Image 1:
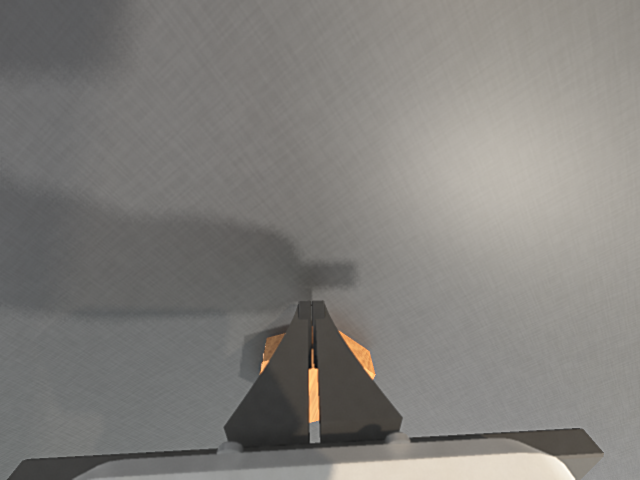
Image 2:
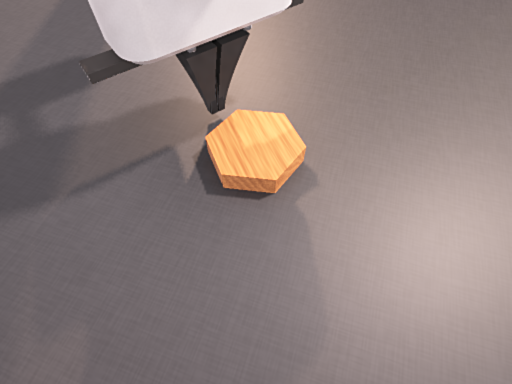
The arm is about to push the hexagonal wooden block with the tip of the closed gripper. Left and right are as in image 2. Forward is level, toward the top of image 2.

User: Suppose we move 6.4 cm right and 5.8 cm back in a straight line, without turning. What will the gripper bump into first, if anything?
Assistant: The hexagonal wooden block
